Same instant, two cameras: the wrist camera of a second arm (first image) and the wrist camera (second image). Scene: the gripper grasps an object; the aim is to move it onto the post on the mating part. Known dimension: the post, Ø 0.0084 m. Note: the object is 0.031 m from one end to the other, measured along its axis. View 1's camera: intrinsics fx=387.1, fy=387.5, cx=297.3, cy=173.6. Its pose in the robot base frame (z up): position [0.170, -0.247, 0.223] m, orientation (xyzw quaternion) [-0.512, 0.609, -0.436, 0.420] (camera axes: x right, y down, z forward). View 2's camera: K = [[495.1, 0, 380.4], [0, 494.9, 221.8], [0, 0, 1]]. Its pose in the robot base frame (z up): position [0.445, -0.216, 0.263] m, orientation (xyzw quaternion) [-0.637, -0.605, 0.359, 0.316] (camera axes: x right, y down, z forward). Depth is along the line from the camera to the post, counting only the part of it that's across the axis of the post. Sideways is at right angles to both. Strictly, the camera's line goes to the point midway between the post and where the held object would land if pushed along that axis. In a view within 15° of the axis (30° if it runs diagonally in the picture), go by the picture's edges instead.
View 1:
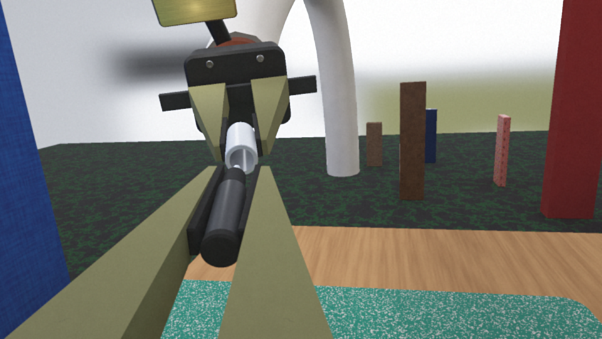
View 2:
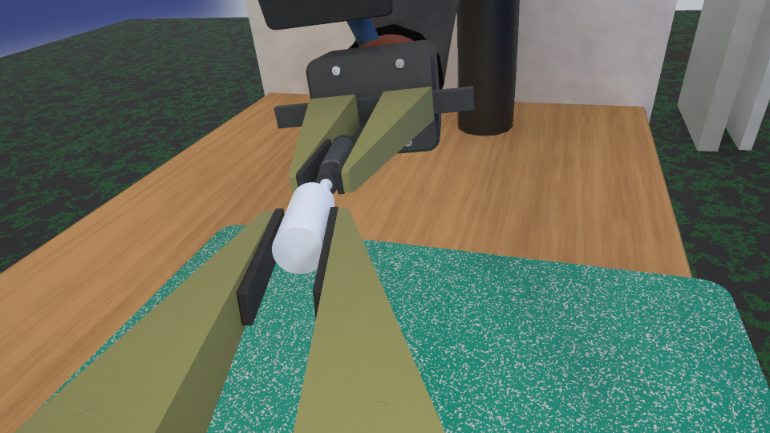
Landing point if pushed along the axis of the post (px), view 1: [240, 167]
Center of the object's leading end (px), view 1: [241, 160]
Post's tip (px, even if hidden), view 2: [321, 193]
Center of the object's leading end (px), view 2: [313, 202]
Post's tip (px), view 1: [236, 168]
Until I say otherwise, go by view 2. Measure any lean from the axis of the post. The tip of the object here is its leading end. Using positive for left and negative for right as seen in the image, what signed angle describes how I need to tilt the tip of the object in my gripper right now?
-4°
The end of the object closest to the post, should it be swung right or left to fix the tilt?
It should be swung right.
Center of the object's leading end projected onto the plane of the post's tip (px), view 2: [317, 193]
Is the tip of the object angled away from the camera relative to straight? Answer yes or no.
yes
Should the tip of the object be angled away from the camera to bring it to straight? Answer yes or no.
no
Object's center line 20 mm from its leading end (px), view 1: [241, 143]
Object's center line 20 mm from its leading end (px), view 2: [304, 230]
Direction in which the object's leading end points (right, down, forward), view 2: [-0.01, -0.41, 0.91]
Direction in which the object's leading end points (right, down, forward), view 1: [0.14, 0.39, -0.91]
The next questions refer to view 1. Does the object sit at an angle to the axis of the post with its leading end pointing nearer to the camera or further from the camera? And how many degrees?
1° nearer
